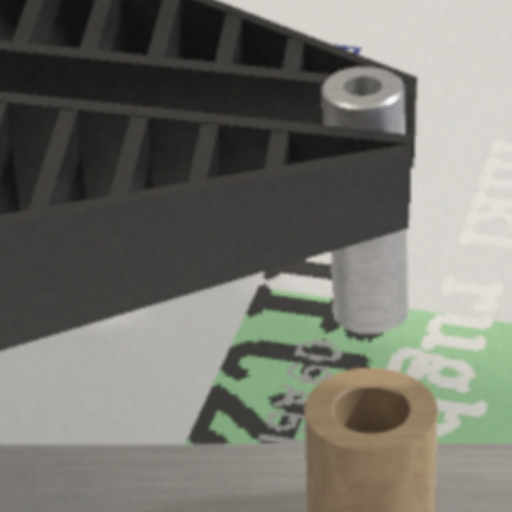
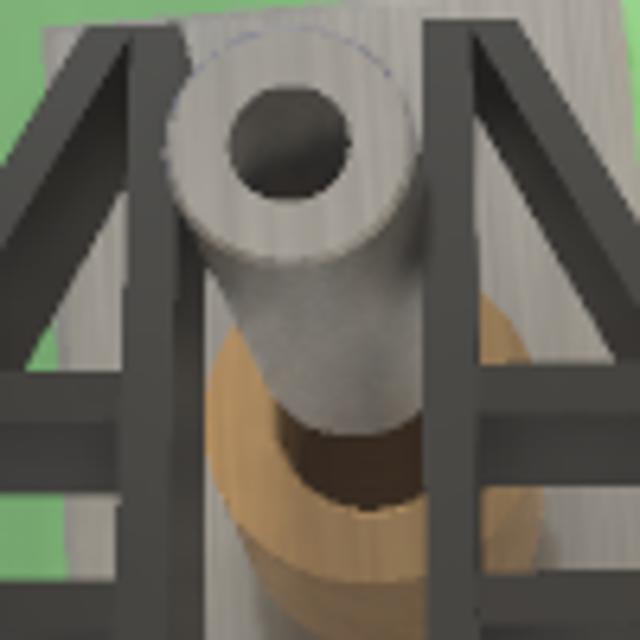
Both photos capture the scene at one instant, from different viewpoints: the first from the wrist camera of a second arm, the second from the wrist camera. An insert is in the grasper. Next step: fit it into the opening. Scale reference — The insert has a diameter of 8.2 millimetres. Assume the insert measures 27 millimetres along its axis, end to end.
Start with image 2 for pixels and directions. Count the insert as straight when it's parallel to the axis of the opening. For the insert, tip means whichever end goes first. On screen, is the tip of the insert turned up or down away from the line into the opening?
up

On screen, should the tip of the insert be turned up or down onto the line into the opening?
down

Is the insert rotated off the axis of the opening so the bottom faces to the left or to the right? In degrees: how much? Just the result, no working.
1.1 deg right

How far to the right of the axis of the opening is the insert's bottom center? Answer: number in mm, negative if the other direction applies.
0.1

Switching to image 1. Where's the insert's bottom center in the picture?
[371, 311]

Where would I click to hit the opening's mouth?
[371, 408]

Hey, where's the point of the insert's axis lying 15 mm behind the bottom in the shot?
[366, 192]

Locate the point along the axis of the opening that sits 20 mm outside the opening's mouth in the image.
[371, 261]

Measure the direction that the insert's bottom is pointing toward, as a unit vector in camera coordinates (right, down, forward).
[0.02, 0.75, 0.66]

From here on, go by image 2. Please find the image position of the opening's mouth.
[372, 416]

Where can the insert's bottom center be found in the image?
[355, 336]

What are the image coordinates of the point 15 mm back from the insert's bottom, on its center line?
[322, 241]

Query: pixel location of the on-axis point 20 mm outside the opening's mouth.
[343, 291]

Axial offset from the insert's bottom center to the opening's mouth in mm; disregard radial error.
13.5 mm

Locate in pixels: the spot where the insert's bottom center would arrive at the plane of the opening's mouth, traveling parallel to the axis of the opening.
[373, 417]

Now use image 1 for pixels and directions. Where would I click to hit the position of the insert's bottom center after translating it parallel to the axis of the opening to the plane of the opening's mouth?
[370, 408]
